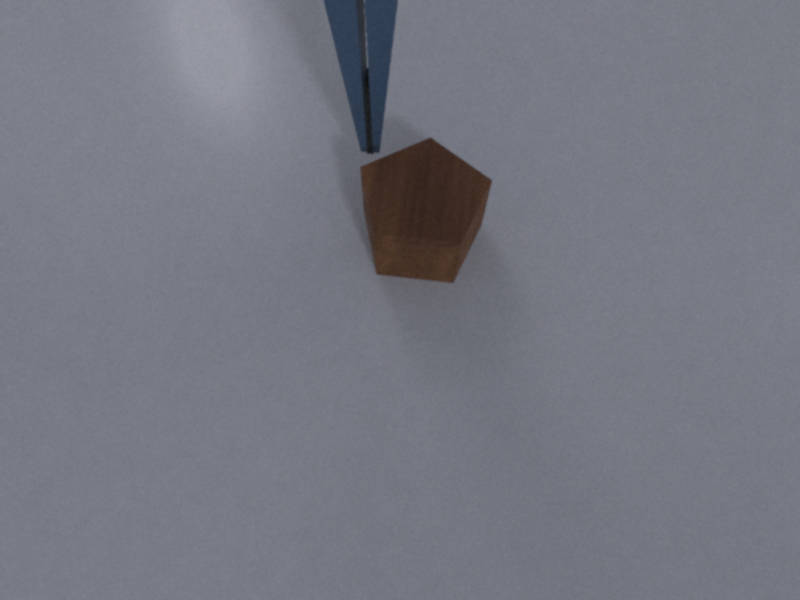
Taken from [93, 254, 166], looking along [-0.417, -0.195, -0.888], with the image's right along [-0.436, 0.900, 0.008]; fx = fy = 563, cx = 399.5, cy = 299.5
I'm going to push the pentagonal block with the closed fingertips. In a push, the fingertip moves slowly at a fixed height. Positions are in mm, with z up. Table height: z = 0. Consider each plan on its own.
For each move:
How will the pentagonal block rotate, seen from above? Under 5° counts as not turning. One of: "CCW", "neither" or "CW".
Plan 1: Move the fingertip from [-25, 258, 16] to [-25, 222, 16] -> CCW
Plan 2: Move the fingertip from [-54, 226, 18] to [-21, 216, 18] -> neither
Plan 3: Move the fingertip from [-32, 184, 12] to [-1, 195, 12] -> CCW
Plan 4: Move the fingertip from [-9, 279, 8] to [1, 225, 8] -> CW
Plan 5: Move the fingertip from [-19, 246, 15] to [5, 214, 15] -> CW
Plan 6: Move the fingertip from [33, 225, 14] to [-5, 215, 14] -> neither
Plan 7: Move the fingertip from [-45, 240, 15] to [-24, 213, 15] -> CCW
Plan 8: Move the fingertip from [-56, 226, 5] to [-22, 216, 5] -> neither
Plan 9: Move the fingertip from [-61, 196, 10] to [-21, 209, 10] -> neither
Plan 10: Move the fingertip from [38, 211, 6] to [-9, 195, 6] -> CW
